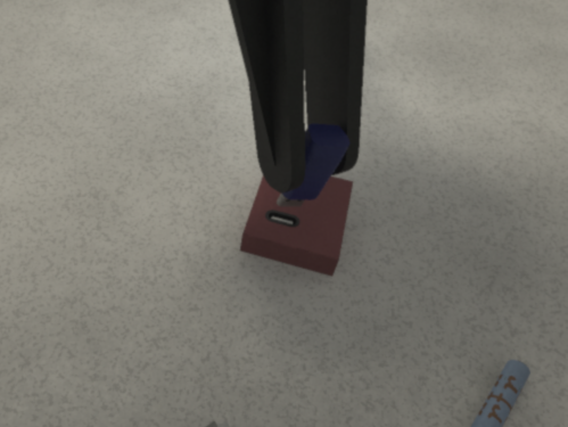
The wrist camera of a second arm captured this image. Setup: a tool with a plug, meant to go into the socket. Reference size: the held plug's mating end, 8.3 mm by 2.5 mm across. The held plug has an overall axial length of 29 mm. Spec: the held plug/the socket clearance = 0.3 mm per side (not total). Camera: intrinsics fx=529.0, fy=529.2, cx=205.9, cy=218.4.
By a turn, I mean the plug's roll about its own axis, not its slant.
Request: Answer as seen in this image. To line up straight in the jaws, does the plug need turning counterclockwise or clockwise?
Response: Counterclockwise

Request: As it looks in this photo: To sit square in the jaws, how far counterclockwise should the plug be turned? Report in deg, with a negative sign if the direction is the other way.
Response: +17.4

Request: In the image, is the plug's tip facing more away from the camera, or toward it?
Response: Away

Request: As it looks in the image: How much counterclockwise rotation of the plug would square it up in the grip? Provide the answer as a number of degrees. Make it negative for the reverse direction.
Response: +17.4
